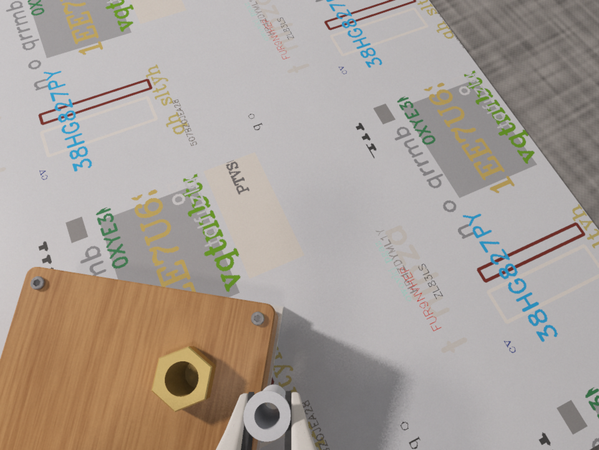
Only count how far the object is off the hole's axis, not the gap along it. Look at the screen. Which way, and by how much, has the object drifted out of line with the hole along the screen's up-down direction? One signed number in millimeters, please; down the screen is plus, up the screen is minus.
+5.4 mm
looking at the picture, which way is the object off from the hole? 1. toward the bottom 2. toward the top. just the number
1
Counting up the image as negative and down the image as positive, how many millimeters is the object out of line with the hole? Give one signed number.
+5.4 mm
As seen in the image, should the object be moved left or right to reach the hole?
Left
